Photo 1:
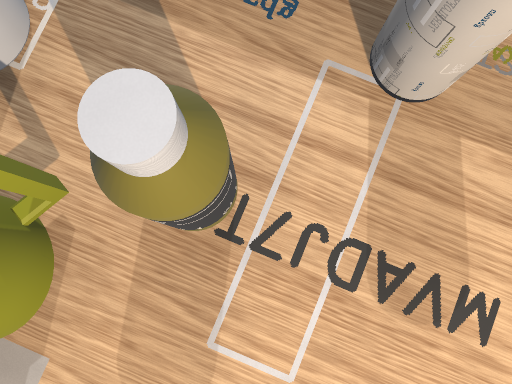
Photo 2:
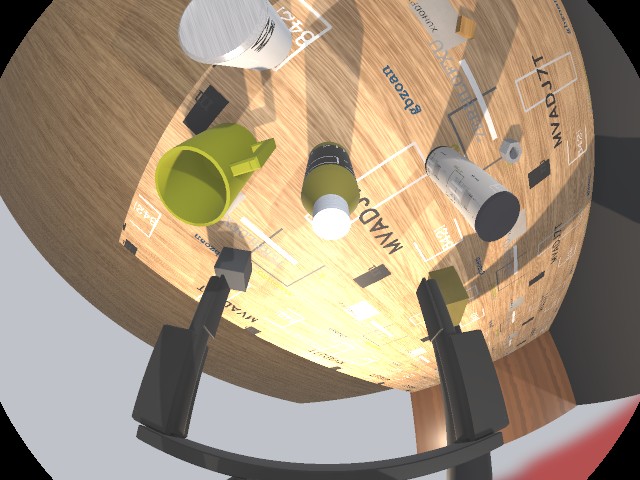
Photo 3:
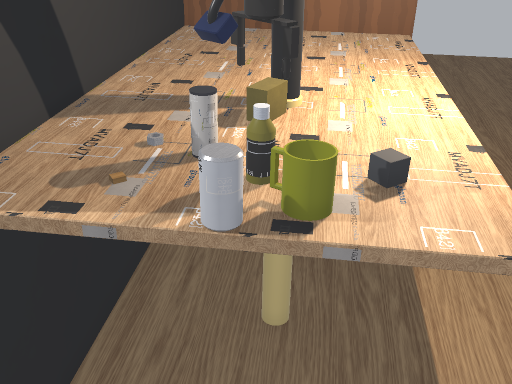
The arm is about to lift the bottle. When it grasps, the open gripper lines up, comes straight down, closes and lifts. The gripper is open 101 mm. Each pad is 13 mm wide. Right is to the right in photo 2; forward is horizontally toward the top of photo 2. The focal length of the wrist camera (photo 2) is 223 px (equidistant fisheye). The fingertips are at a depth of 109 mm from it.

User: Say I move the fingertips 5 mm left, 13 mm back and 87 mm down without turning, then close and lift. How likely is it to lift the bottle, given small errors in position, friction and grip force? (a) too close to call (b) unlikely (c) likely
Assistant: a

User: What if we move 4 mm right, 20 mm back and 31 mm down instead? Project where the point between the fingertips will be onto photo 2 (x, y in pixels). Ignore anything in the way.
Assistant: [328, 268]

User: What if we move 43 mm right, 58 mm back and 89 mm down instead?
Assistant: [367, 252]

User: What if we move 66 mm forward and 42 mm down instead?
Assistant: [325, 128]

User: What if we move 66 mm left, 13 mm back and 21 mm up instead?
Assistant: [198, 324]
